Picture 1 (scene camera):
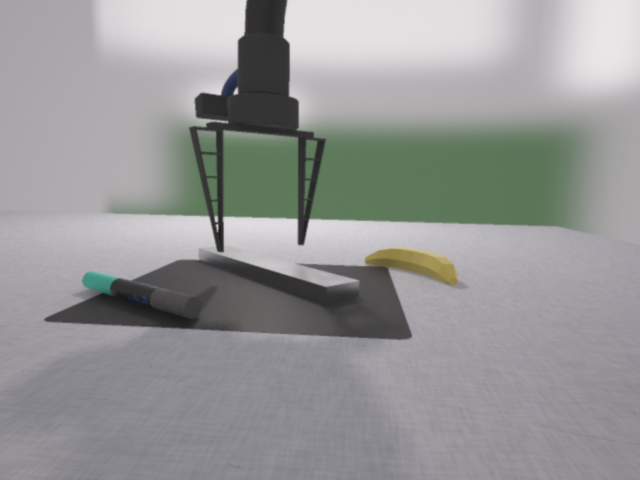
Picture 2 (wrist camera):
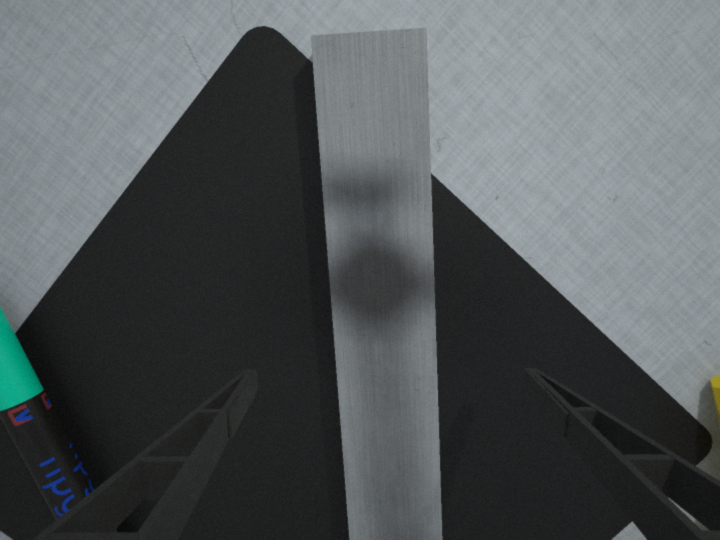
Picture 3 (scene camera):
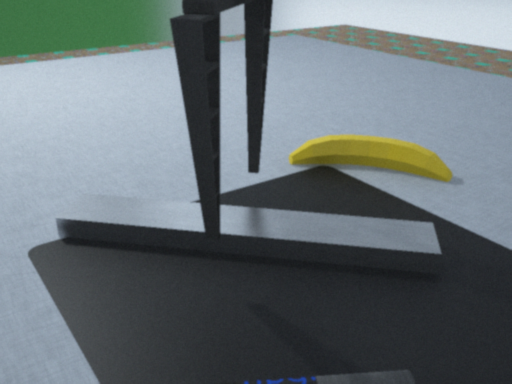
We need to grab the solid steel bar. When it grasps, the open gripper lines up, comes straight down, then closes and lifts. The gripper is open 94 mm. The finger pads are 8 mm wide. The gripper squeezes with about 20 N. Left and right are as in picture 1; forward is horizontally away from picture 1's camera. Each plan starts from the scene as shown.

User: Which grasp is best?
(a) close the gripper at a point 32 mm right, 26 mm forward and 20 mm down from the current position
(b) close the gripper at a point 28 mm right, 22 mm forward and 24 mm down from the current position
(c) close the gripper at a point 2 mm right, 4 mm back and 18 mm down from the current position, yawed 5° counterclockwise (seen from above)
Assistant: (c)
